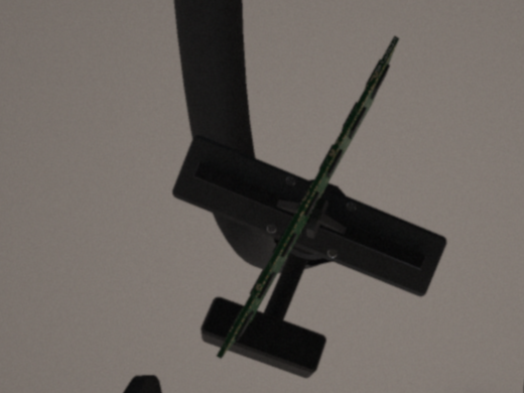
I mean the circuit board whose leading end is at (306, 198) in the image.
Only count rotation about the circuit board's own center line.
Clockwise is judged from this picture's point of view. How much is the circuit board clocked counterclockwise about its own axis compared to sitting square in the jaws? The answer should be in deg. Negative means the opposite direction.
-7
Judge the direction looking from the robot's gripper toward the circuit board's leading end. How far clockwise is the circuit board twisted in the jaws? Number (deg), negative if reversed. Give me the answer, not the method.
-7
